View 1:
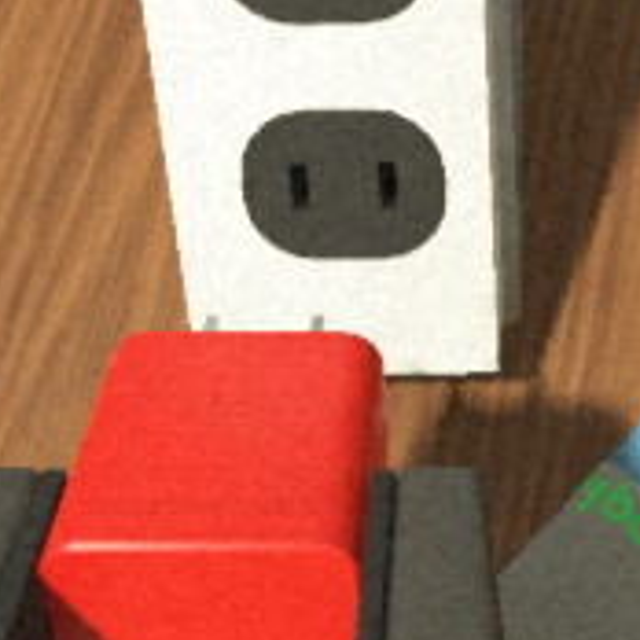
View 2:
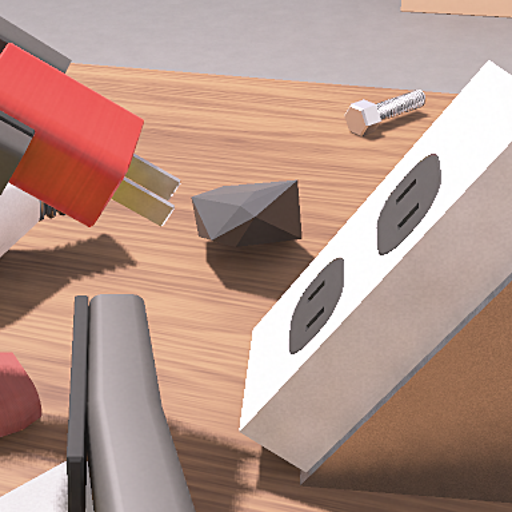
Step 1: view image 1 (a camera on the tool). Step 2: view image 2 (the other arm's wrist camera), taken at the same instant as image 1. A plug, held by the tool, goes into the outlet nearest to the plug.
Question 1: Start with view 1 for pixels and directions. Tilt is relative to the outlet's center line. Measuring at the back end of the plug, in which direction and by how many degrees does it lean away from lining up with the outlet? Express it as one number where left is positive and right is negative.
-3°
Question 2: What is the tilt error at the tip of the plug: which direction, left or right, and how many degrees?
Left, 3°
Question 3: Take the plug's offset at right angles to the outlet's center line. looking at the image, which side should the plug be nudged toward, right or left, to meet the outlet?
right
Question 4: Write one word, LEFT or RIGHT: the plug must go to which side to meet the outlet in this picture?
RIGHT
